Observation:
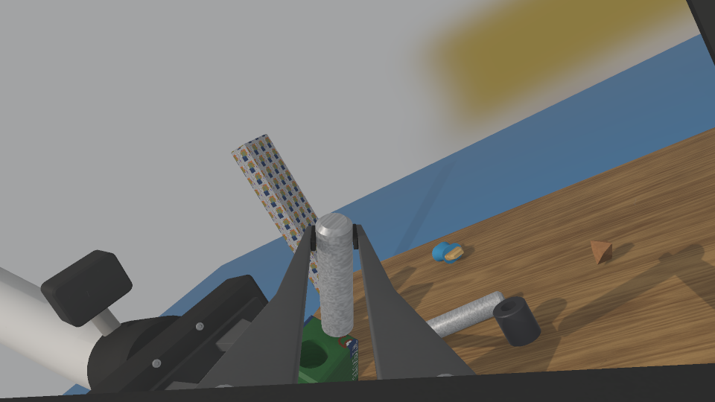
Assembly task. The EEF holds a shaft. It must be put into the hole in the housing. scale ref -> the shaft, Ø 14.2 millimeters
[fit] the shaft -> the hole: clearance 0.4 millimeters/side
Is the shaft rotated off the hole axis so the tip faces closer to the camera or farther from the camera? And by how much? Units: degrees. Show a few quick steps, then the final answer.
If it were straight, the shaft would be seen about 40° from end-on
It's seen about 40° from end-on
Its back end leans 40 - 40 = 0°
=> 0°
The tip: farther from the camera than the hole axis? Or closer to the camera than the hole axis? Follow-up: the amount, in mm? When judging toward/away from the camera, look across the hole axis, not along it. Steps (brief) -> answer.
Tip at (337, 327), hole at (311, 353)
Gap along the axis ≈ 2.2 mm
Pushed straight in, it lands at (337, 330)
Its miss has a component of 20.6 px farther from the camera
Scale that way ≈ 1.83 px/mm
Offset = 20.6 / 1.83 = 11.3 mm
=> farther, 11.3 mm
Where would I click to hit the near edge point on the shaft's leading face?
(338, 336)
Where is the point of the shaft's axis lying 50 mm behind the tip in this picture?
(334, 242)
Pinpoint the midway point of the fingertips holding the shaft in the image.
(334, 229)
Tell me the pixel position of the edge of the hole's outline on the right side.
(328, 352)
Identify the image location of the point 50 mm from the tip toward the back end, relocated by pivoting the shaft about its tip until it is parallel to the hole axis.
(334, 242)
